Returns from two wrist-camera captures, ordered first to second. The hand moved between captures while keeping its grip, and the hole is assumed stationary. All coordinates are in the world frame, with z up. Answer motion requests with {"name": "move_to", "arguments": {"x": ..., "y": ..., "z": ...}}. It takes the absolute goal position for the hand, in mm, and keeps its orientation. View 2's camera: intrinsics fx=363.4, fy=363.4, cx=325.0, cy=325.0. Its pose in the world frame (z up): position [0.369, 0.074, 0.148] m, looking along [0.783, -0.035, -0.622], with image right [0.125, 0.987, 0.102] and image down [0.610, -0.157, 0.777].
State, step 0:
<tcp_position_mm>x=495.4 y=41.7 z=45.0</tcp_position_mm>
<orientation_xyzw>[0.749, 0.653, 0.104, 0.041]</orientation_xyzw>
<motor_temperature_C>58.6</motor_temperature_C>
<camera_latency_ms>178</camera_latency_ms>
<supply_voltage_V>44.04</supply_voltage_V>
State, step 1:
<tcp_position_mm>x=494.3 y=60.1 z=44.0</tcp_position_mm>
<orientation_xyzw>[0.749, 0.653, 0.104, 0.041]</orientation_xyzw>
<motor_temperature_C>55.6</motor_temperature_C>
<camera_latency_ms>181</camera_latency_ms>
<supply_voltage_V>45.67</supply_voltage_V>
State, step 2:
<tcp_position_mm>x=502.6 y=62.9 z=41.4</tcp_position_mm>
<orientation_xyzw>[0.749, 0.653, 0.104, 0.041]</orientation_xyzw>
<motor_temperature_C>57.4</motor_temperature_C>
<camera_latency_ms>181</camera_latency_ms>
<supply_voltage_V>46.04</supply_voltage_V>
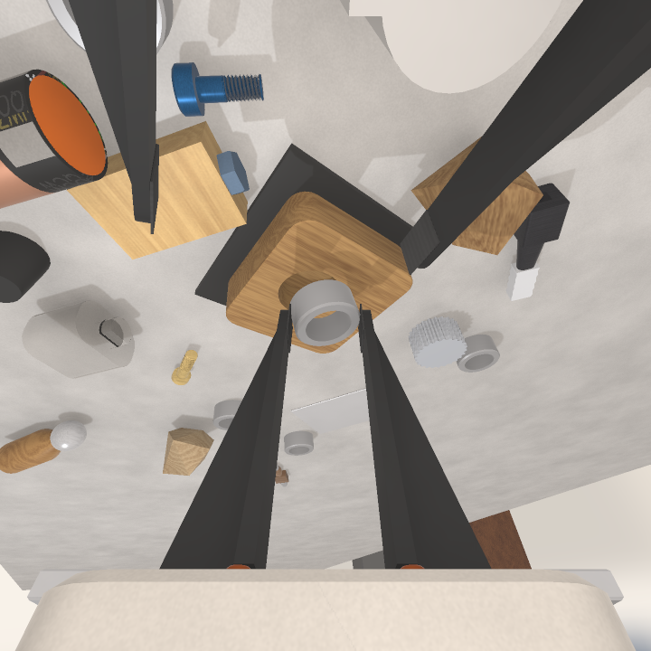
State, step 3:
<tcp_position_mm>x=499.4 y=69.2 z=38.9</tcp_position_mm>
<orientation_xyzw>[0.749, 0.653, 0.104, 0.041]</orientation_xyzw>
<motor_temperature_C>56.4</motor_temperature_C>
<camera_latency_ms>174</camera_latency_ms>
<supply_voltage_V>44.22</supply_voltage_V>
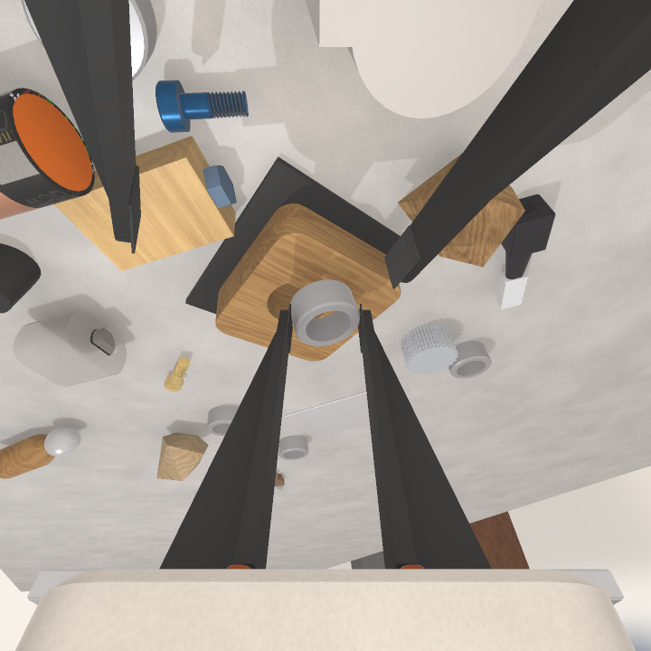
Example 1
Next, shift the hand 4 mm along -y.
{"name": "move_to", "arguments": {"x": 499.4, "y": 65.2, "z": 38.9}}
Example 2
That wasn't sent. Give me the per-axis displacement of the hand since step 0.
x=4.0 y=27.5 z=-6.1
